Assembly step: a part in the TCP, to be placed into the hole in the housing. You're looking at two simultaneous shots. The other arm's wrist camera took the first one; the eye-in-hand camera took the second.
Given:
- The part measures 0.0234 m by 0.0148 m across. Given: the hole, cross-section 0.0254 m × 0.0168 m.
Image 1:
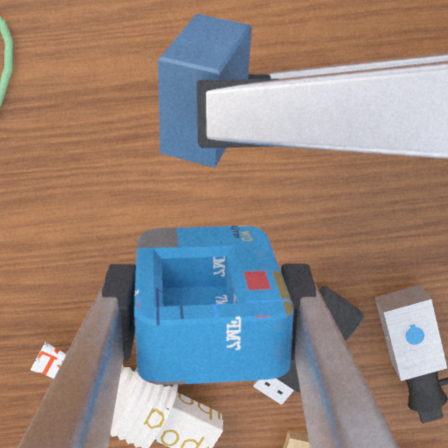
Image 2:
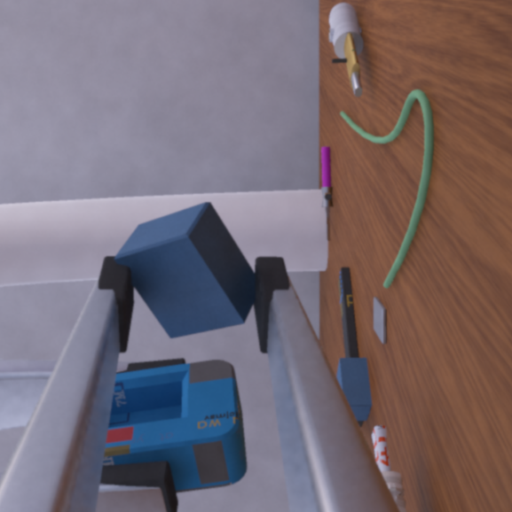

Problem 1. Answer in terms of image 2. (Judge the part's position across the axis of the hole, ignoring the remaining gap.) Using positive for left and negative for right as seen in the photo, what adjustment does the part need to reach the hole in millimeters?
+26.2 mm

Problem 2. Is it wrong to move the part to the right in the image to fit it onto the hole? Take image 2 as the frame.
Yes

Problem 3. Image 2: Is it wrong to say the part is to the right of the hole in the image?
No

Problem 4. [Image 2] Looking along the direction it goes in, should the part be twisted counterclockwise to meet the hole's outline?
Yes.

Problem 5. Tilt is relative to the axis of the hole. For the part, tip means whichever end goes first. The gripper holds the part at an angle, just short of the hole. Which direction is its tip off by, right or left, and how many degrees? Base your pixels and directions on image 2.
Right, 20.2 degrees

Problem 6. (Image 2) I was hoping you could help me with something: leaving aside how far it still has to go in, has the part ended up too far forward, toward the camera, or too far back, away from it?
forward

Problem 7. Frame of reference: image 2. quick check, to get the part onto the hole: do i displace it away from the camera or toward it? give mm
away from the camera, 7.6 mm

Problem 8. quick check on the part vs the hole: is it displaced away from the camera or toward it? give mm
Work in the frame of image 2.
toward the camera, 7.6 mm

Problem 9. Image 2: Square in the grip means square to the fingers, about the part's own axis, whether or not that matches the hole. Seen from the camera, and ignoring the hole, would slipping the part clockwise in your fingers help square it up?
No

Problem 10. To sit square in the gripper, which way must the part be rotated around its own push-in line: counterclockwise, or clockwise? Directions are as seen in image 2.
It must be rotated counterclockwise, by 24.6 degrees.
